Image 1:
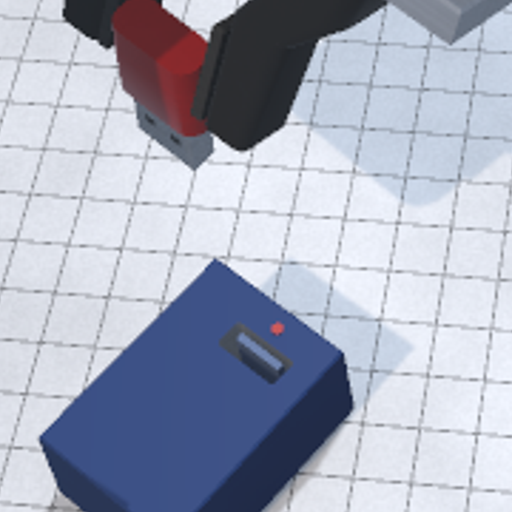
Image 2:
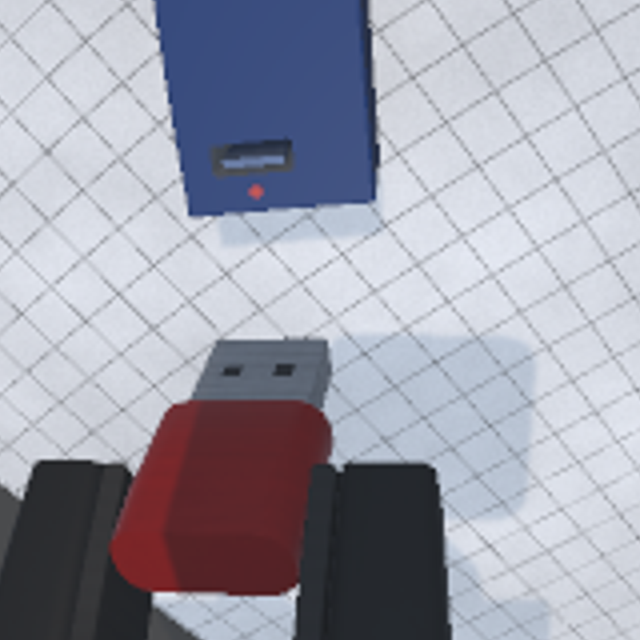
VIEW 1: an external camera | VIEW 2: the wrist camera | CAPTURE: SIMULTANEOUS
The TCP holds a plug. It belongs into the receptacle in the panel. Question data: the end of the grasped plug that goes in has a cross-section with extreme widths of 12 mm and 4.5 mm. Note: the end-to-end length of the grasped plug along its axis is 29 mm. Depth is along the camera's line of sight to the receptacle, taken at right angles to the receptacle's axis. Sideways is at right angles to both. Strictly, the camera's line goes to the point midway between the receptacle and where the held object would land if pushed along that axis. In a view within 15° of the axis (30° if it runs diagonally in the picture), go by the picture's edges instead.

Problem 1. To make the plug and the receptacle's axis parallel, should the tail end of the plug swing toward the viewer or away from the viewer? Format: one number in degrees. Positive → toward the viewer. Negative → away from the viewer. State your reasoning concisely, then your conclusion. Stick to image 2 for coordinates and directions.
If it were straight, the plug would be seen about 35° from end-on
It's seen about 37° from end-on
Its tail end leans 37 - 35 = 2° away from the viewer, so its leading end points toward the viewer
Answer: 2
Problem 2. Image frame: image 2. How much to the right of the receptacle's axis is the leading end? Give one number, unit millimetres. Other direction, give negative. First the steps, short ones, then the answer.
Leading end at (274, 356), receptacle at (251, 158)
Gap along the axis ≈ 51.5 mm
Pushed straight in, it lands at (318, 166)
Its miss has a component of 65.1 px to the right
Scale that way ≈ 6.55 px/mm
Offset = 65.1 / 6.55 = 9.9 mm
Answer: 9.9
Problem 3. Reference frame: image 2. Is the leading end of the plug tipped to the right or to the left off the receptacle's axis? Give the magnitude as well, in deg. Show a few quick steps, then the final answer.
Leading end at (274, 356)
20 mm back along its center line: (227, 487)
If it were straight, that would be at (248, 486)
The difference has a component of 19.7 px to the left
At about 11.41 px/mm, that's 19.7 / 11.41 = 1.7 mm
Its tail end leans asin(1.7 / 20) = 5° that way, so its leading end points to the right
Answer: 5 deg right
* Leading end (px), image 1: (176, 139)
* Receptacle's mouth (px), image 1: (255, 352)
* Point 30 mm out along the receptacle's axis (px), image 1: (231, 258)
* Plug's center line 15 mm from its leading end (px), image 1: (168, 87)
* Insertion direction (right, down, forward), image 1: [0.03, 0.69, 0.72]
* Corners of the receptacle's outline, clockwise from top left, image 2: (208, 146), (291, 138), (295, 170), (213, 178)
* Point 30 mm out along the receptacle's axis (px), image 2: (214, 249)
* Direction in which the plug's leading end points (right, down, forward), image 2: [0.00, -0.64, 0.77]
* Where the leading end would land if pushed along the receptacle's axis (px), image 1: (221, 311)
